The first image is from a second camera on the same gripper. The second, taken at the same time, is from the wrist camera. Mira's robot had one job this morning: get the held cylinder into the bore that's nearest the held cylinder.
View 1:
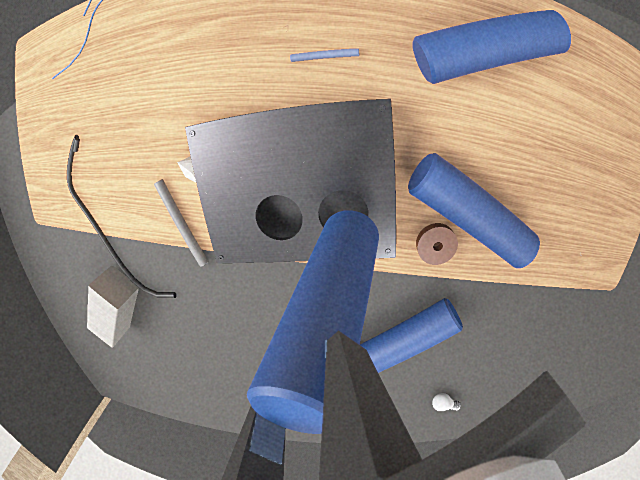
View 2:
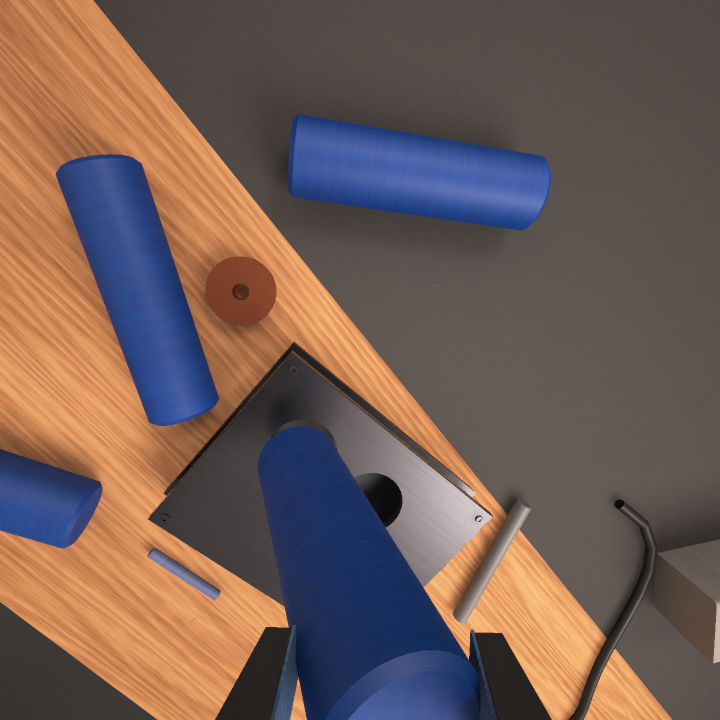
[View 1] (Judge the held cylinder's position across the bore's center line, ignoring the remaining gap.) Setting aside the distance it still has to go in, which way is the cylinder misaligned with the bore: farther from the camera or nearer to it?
Farther
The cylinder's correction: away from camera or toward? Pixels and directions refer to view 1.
Toward the camera.
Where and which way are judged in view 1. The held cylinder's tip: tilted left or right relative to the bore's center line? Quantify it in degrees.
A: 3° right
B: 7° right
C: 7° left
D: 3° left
B
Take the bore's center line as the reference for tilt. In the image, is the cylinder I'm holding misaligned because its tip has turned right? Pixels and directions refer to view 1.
Yes
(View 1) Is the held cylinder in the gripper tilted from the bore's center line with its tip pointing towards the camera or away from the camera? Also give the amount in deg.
8° towards
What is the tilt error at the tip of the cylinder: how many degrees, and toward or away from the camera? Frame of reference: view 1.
8° toward the camera
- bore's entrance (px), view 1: (343, 214)
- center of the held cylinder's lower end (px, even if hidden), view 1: (351, 233)
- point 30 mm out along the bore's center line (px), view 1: (340, 234)
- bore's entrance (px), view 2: (302, 452)
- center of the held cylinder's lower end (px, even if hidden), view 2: (297, 461)
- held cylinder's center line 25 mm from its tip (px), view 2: (309, 492)
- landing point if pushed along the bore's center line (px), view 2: (297, 439)
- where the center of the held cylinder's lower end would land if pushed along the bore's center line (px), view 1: (352, 219)
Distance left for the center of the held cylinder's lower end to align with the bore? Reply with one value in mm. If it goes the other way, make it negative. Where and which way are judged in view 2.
-2.1
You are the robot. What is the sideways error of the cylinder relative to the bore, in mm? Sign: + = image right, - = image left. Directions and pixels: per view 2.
-2.1 mm
